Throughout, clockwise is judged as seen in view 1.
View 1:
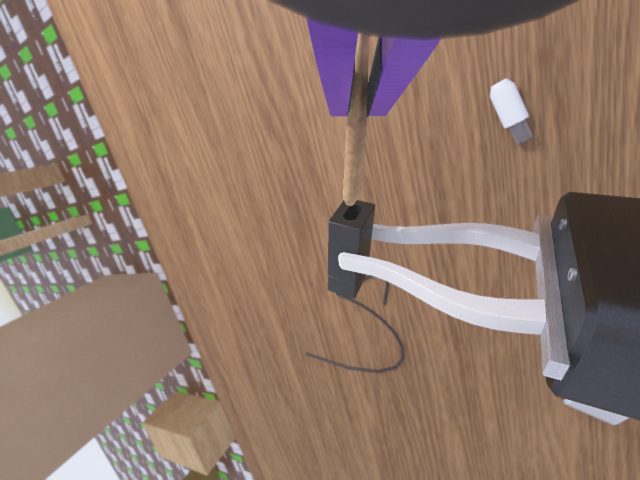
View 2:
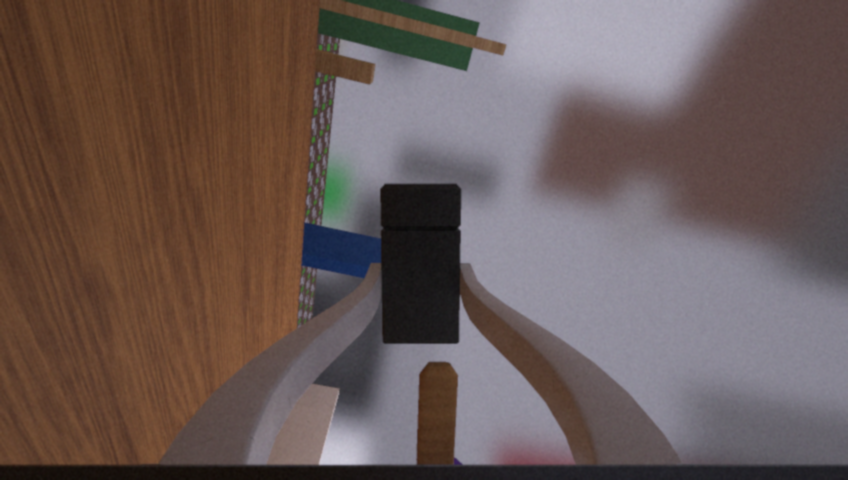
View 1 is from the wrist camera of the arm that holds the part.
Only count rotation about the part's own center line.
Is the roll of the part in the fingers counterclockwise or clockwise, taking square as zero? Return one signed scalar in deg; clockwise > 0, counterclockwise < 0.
+22

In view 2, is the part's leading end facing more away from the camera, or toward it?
Toward

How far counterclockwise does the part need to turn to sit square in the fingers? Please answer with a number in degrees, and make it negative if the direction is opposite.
+22
